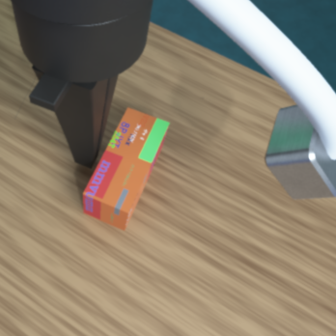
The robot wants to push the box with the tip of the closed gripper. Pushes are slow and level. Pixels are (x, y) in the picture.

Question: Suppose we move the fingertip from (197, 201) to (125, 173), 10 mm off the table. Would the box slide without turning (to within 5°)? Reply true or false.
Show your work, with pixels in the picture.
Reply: In the picture, it goes mostly left.
The center of mass is at (126, 168). Projected to the push's height, it's at (125, 173).
The push's line passes through the center of mass.
Pushing left, through the center of mass, slides it with almost no turn.
Answer: true
